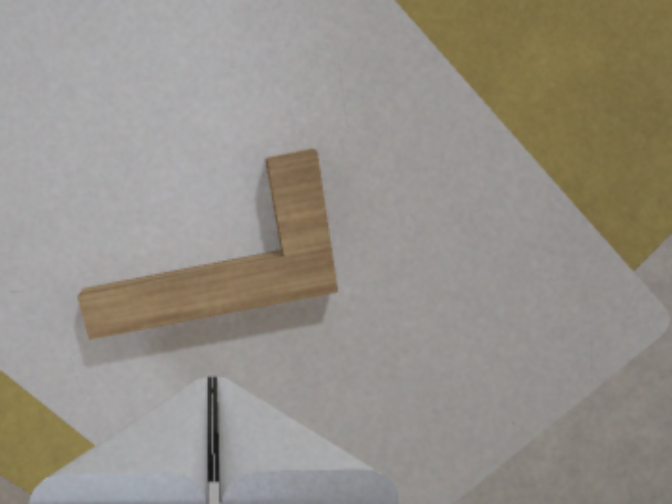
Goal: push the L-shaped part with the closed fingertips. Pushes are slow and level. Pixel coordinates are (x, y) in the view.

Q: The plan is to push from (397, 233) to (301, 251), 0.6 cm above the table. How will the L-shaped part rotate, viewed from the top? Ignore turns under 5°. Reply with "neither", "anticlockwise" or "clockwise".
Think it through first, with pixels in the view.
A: In the view, it goes mostly left.
The center of mass is at (231, 267).
The push's line passes through the center of mass.
Pushing left, through the center of mass, slides it with almost no turn.
Answer: neither
